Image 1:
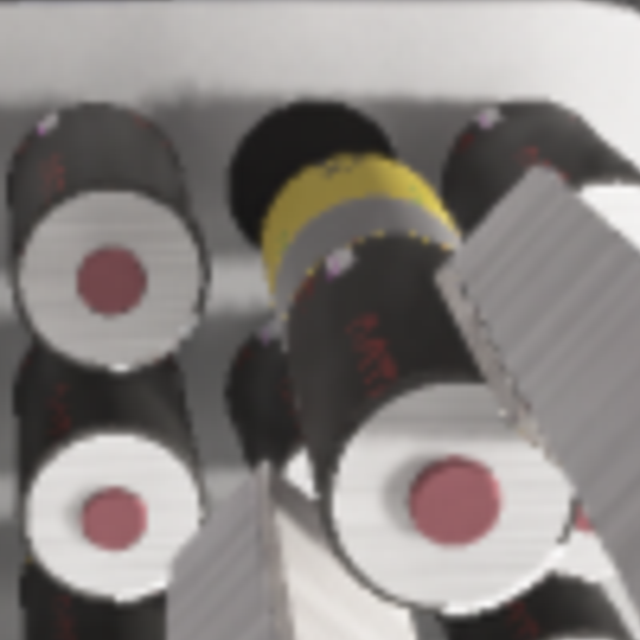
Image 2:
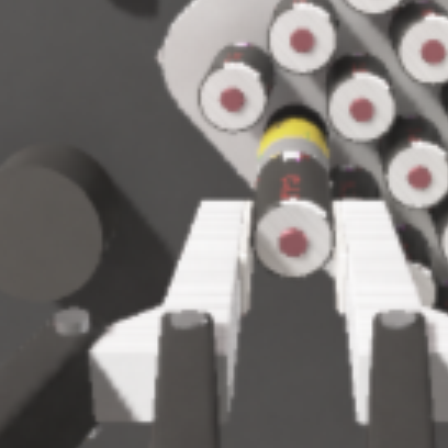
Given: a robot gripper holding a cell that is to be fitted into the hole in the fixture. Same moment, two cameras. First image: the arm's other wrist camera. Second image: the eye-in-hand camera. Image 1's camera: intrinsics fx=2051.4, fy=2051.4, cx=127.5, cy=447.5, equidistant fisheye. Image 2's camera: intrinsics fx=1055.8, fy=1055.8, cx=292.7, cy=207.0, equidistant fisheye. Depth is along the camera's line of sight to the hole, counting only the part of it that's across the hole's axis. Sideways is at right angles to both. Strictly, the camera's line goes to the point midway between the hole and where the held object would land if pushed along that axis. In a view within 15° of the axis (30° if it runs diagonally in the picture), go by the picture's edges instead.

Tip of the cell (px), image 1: [355, 245]
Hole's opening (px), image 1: [314, 185]
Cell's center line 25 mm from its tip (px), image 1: [396, 348]
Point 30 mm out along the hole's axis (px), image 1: [375, 289]
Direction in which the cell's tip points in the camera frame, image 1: [0.00, -0.36, 0.93]
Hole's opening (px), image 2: [296, 135]
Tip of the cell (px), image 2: [293, 151]
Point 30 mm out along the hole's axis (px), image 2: [291, 171]
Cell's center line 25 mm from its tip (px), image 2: [293, 190]
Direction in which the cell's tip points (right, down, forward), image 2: [0.00, -0.35, 0.94]
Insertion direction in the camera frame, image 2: [0.03, -0.30, 0.95]
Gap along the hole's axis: 17 mm
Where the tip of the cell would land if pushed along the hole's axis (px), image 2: [295, 132]
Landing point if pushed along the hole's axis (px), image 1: [322, 190]

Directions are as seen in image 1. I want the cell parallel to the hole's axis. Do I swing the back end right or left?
Right

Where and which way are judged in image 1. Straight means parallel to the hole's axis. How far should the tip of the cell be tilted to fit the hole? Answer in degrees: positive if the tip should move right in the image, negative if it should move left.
-3°

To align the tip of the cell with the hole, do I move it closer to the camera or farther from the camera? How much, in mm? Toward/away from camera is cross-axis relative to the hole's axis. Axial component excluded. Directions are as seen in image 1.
1 mm closer

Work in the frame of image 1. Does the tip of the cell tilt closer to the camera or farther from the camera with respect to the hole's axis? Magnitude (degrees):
2° farther

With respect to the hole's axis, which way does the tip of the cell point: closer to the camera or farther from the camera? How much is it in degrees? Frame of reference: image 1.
2° farther

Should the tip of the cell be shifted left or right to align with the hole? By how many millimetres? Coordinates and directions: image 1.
0 mm

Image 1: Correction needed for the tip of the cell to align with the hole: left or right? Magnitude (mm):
0 mm

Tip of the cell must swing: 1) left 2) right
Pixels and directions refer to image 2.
2

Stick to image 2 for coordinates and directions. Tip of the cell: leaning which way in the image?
Left
